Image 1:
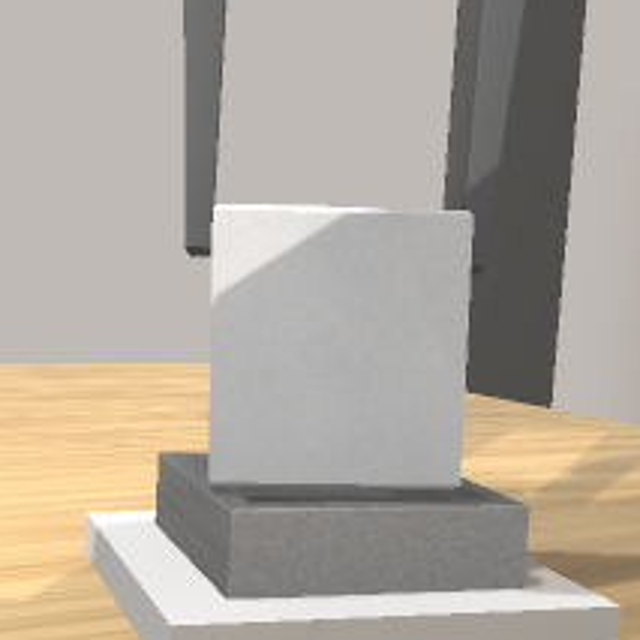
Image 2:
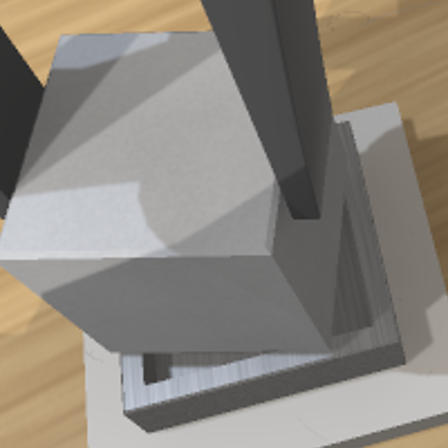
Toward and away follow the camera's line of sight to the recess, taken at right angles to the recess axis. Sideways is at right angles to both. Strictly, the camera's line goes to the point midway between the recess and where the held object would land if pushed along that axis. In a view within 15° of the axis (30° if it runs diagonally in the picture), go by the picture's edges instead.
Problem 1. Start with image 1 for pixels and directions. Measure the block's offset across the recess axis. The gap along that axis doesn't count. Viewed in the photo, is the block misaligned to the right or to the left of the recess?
Left
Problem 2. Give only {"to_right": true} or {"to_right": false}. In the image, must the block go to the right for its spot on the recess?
{"to_right": true}
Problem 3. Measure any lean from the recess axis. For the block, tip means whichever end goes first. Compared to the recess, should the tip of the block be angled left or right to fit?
Left.
